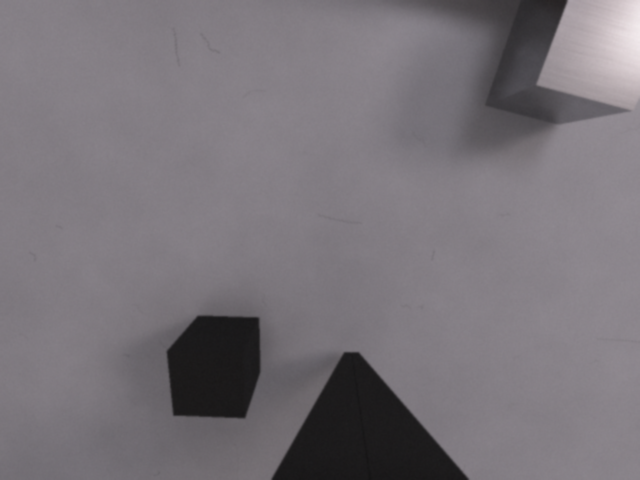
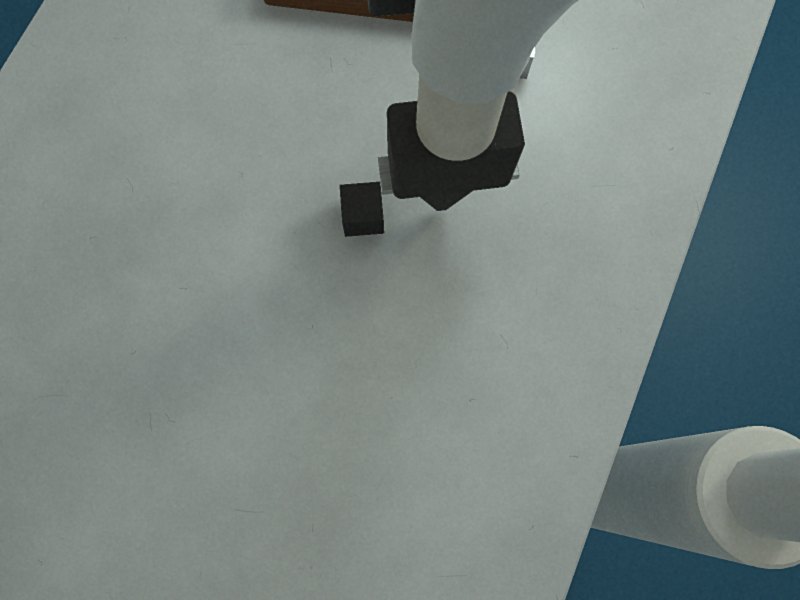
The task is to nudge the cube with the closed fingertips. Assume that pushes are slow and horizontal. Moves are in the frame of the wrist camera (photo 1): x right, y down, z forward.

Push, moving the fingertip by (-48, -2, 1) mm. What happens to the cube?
It slides along with almost no turn.

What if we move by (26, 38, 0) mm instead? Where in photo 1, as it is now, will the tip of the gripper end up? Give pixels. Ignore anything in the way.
(408, 439)
